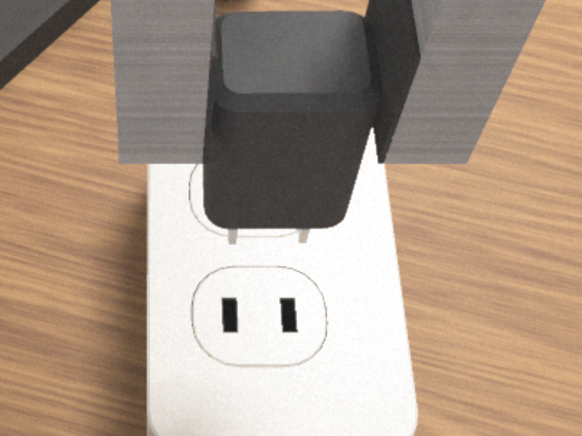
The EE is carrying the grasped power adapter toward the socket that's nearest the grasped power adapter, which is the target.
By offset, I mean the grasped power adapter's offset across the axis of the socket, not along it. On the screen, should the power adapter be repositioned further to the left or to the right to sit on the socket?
It should be repositioned further to the right.
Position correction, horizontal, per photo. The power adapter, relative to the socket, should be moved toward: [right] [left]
Right
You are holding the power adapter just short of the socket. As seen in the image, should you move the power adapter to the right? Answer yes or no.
Yes
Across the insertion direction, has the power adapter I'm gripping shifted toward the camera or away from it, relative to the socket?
It has shifted toward the camera.
